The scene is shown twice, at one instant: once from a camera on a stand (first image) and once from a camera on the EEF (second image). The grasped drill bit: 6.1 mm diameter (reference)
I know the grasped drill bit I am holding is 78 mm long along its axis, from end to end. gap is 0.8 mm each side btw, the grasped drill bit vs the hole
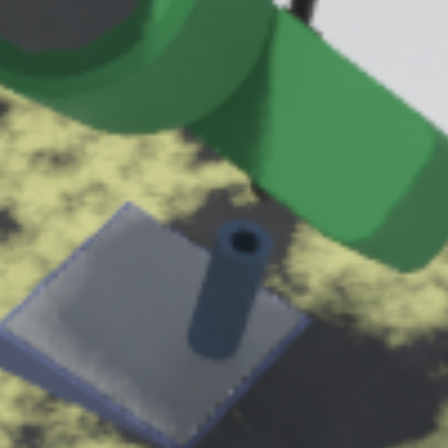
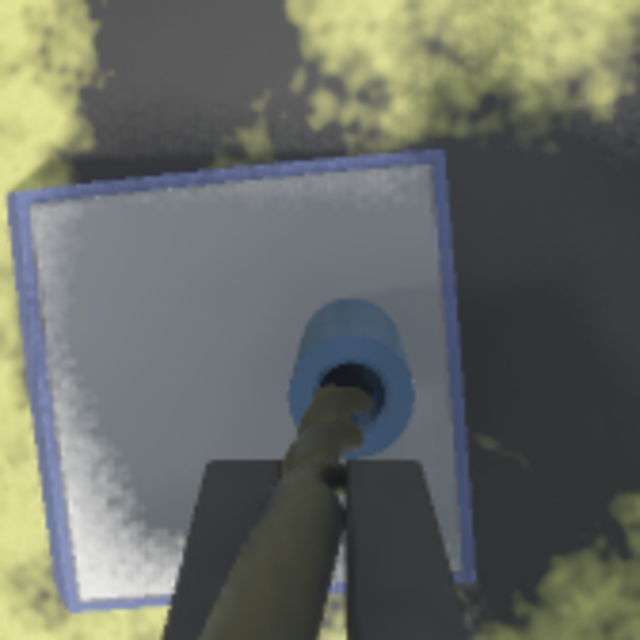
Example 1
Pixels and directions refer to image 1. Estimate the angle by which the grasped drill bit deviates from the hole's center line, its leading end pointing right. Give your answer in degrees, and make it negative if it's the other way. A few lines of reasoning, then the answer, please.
Leading end at [259, 195]
50 mm back along its center line: [293, 45]
If it were straight, that would be at [305, 50]
The difference has a component of 13.3 px left
At about 4.28 px/mm, that's 13.3 / 4.28 = 3.1 mm
Its rear end leans asin(3.1 / 50) = 4° that way, so its leading end points right
=> 4
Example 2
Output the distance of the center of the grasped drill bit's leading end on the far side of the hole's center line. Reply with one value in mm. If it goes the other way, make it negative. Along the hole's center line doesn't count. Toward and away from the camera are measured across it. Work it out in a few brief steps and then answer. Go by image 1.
Leading end at [259, 195], hole at [244, 240]
Gap along the axis ≈ 14.6 mm
Pushed straight in, it lands at [247, 234]
Its miss has a component of 6.7 px farther from the camera
Scale that way ≈ 2.86 px/mm
Offset = 6.7 / 2.86 = 2.3 mm
=> 2.3
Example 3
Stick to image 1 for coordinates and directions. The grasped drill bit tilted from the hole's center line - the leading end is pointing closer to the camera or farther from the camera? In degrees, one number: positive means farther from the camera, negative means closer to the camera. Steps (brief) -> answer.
Leading end at [259, 195]
50 mm back along its center line: [293, 45]
If it were straight, that would be at [305, 50]
The difference has a component of 1.6 px farther from the camera
At about 2.88 px/mm, that's 1.6 / 2.88 = 0.6 mm
Its rear end leans asin(0.6 / 50) = 1° that way, so its leading end points closer to the camera
=> -1
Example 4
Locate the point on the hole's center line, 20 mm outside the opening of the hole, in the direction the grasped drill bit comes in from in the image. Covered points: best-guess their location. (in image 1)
[262, 186]
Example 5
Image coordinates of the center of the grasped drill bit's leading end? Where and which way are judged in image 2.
[342, 401]
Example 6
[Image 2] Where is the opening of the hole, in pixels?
[351, 397]
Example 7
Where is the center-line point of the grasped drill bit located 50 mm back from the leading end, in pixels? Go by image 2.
[293, 545]
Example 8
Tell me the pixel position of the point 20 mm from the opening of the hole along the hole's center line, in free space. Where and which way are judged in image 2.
[351, 432]
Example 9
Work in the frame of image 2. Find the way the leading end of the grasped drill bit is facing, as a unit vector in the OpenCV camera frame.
[0.10, -0.22, 0.97]
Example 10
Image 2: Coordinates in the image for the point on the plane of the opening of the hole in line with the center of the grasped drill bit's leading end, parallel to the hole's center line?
[343, 378]
